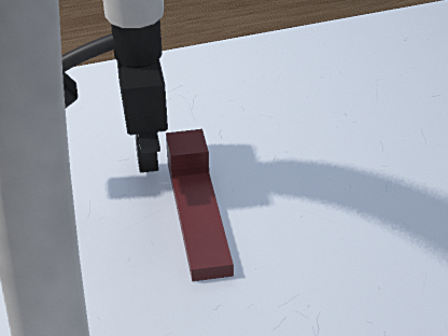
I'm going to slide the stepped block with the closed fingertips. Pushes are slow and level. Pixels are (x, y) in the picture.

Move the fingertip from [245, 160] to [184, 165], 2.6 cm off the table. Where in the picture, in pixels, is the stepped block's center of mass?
[194, 193]

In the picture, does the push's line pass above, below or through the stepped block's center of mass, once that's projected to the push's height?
Above it

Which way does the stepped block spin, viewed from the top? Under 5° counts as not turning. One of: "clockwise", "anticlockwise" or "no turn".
anticlockwise
